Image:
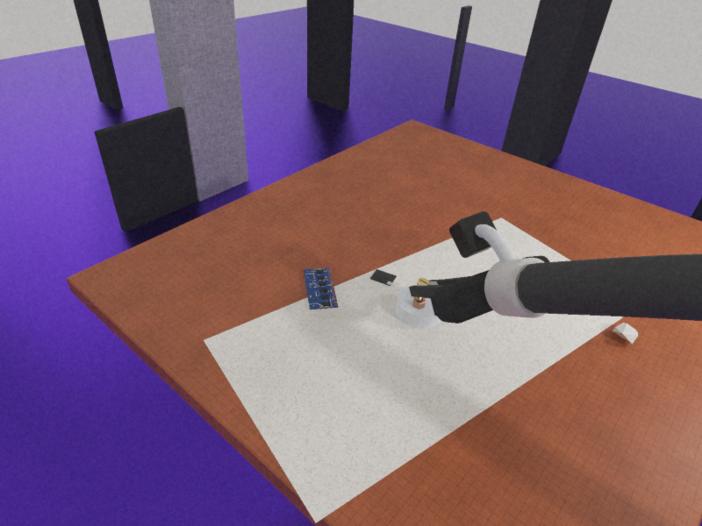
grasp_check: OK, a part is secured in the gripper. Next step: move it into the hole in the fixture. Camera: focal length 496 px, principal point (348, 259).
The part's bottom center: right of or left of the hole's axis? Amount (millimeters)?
1.1 mm left
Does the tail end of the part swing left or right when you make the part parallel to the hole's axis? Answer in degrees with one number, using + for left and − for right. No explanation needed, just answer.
4
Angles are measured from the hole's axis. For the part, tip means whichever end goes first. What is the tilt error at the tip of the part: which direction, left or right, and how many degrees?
Left, 4°
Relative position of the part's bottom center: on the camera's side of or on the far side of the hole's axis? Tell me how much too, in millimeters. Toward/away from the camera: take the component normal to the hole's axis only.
0.7 mm to the camera's side
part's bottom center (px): (419, 298)
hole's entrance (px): (419, 299)
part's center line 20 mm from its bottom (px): (421, 287)
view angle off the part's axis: 44°
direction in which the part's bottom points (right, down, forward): [-0.09, 0.72, 0.68]
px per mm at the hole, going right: 0.8
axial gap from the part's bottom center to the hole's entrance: 2.2 mm
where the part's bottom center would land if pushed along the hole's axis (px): (418, 299)
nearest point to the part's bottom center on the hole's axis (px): (419, 298)
